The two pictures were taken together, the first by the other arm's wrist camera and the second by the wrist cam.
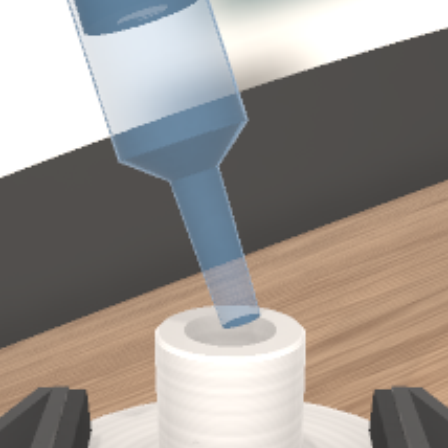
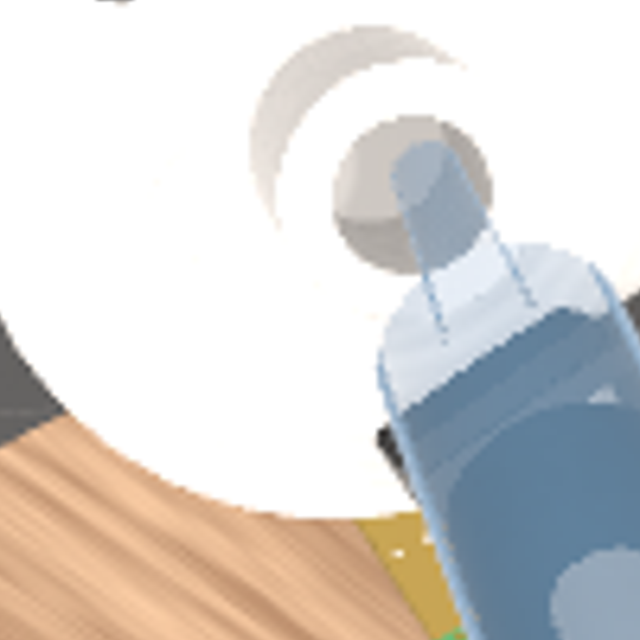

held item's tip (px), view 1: (241, 320)
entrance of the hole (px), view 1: (230, 329)
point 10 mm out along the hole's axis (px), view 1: (230, 221)
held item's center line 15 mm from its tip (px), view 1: (189, 159)
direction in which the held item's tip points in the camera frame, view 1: [0.30, 0.93, 0.19]
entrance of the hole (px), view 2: (412, 195)
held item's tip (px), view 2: (425, 172)
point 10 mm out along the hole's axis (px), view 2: (447, 235)
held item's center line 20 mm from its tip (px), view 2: (519, 392)
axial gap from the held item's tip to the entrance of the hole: 1.2 mm
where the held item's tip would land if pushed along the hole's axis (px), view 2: (421, 167)
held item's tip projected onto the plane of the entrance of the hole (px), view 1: (241, 333)
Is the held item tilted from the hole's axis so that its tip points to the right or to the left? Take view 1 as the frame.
right
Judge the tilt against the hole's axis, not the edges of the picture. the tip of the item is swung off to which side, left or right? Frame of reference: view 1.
right
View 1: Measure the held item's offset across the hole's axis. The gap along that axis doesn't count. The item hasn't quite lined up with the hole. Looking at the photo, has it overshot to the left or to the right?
It has overshot to the right.
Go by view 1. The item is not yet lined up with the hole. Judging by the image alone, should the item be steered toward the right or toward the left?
Toward the left
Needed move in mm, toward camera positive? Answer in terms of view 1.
-1.1 mm
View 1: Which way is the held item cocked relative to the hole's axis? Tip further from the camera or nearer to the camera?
nearer
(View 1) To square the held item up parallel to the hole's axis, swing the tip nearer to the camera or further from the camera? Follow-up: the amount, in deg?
further, 7°
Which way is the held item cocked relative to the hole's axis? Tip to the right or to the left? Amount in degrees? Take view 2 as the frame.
left, 2°
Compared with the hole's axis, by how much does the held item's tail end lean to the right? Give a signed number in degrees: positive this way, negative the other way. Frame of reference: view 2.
2
